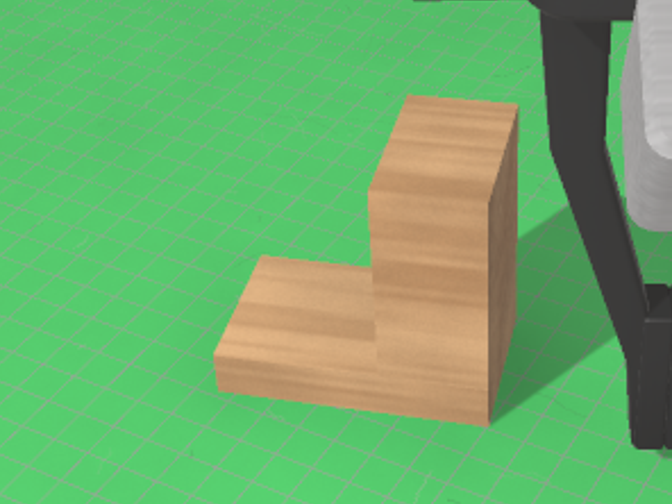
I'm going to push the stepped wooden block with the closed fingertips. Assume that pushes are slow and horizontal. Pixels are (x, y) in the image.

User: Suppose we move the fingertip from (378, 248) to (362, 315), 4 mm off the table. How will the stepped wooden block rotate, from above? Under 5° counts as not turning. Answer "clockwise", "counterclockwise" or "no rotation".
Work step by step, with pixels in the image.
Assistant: In the image, it goes mostly down.
The center of mass is at (418, 277). Projected to the push's height, it's at (421, 349).
The push's line passes left of the center of mass.
Pushing down, left of the center of mass, turns it counterclockwise.
Answer: counterclockwise
